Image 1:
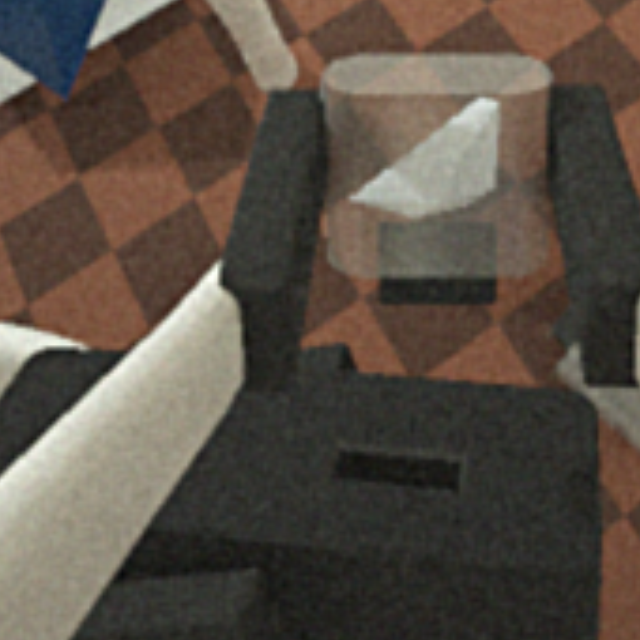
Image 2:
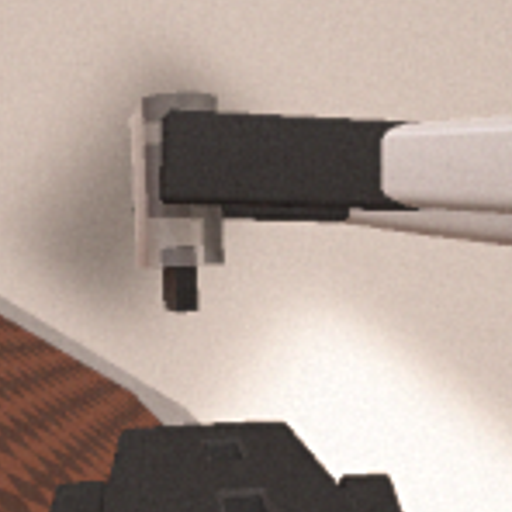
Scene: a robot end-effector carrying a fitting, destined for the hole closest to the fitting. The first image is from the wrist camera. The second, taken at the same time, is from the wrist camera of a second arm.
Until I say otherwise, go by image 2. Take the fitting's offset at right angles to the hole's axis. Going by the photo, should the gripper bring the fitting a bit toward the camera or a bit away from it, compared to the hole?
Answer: A bit toward the camera, 4.5 mm.
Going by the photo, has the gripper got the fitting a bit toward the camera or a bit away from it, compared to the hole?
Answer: A bit away from the camera, 4.5 mm.
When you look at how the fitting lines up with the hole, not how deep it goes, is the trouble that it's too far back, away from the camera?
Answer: Yes
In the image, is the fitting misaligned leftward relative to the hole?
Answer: Yes
